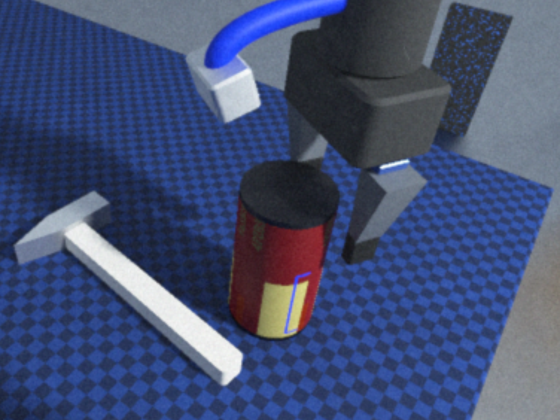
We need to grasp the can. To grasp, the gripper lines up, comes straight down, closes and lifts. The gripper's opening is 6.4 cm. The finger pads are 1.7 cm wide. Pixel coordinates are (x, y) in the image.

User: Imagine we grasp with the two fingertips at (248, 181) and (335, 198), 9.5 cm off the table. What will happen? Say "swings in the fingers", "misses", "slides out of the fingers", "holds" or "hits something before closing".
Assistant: slides out of the fingers
